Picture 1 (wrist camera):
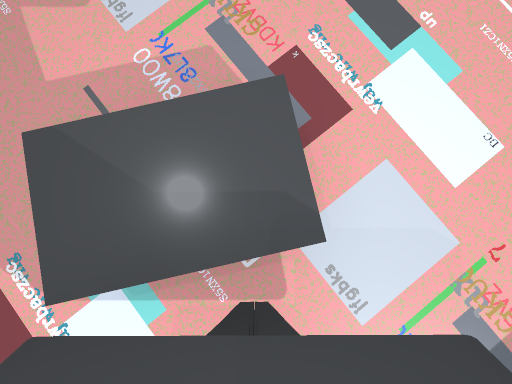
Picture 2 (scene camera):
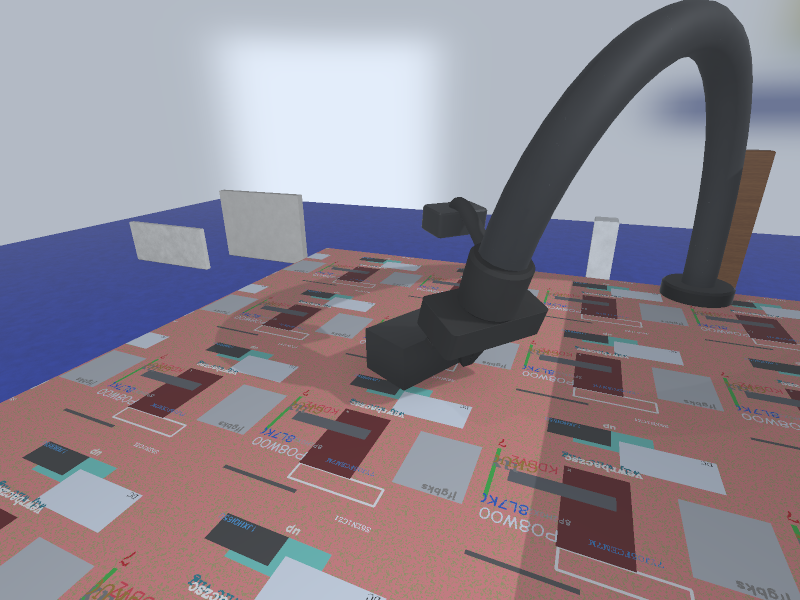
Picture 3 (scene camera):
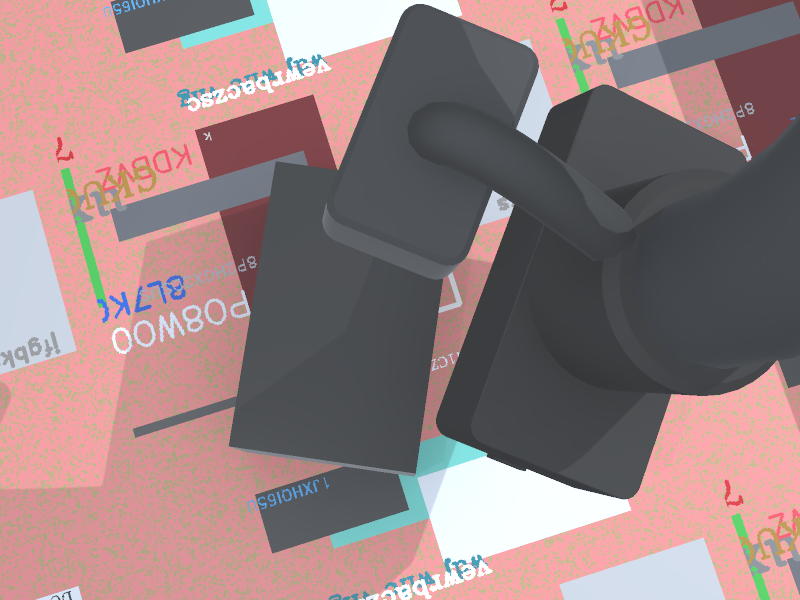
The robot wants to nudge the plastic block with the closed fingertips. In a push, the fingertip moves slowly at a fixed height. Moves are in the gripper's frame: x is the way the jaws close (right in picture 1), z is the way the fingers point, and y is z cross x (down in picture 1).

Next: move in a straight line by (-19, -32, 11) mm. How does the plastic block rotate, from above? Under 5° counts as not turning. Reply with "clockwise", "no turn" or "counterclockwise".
no turn
